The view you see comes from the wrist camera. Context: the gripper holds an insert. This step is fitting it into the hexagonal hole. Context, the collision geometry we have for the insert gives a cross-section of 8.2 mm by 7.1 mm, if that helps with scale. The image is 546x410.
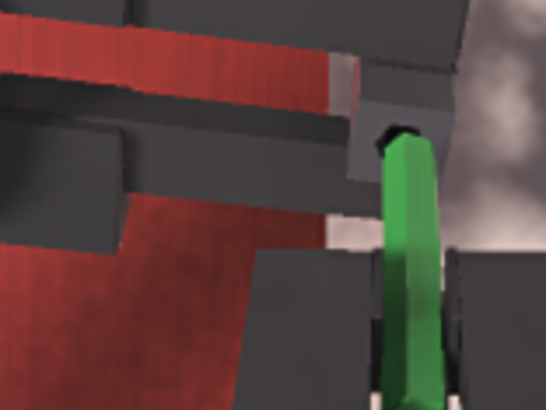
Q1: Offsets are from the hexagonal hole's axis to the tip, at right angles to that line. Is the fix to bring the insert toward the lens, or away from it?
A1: Away from the lens, 3.9 mm.
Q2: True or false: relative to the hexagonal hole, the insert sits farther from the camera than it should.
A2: False
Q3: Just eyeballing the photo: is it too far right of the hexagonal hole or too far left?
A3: It's too far right.
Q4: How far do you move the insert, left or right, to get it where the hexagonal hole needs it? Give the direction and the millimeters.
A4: 1.4 mm left
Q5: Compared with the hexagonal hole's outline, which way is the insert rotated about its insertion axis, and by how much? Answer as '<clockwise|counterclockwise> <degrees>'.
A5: clockwise 9
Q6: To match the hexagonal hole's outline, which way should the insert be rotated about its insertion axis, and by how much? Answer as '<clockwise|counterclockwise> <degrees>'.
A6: counterclockwise 9
